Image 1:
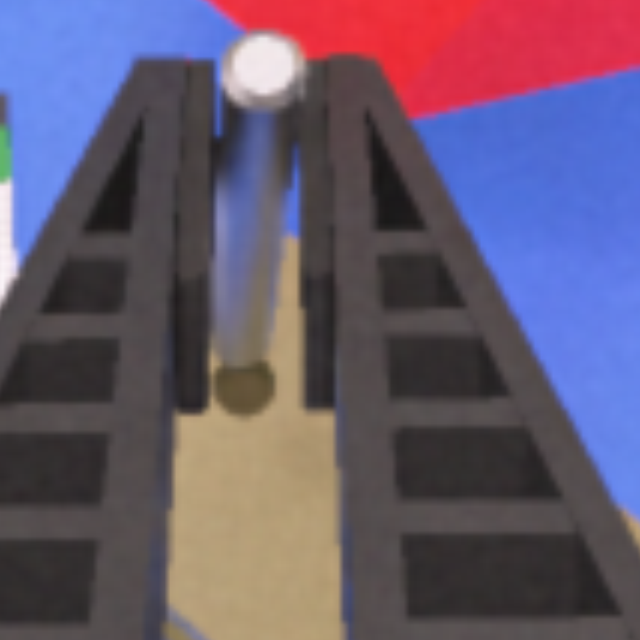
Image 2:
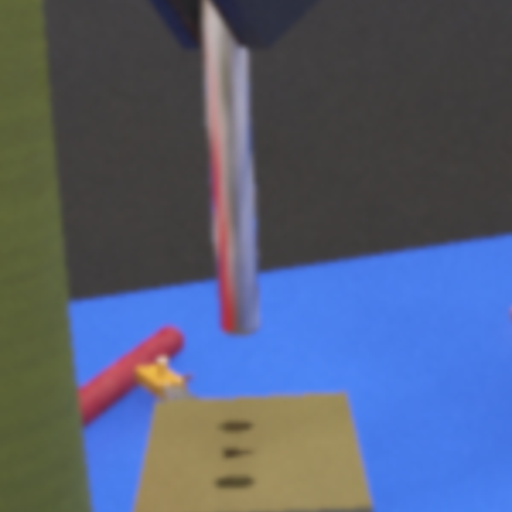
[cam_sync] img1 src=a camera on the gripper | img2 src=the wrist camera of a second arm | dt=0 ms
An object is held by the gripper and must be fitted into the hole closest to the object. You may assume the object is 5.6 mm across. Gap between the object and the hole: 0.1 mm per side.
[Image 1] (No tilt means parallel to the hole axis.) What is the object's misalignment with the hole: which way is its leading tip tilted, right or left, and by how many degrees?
Left, 2.4 degrees

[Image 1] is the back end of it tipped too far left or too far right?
right

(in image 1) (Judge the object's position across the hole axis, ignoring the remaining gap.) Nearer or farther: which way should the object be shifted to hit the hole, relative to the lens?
Farther

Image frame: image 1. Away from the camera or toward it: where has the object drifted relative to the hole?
Toward it

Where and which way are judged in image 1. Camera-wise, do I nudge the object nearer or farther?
farther

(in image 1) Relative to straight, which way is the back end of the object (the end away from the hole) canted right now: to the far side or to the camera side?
Camera side

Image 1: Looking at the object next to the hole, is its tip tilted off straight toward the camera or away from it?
Its tip is tilted off away from the camera.
